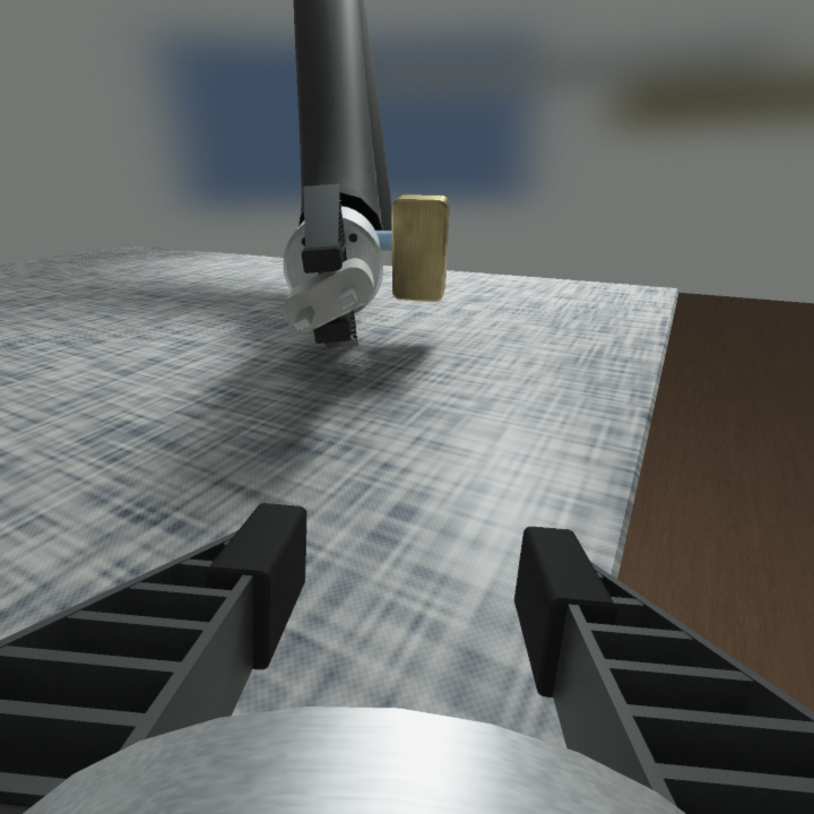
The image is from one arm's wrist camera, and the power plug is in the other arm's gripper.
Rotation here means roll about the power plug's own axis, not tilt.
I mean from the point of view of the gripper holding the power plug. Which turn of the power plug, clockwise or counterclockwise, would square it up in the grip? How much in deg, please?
counterclockwise, 21°
